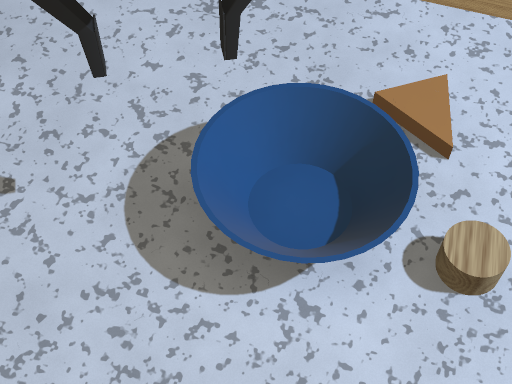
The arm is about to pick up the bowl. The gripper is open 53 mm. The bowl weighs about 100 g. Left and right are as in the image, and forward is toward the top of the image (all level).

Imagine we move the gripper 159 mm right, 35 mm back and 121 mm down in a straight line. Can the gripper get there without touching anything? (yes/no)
no
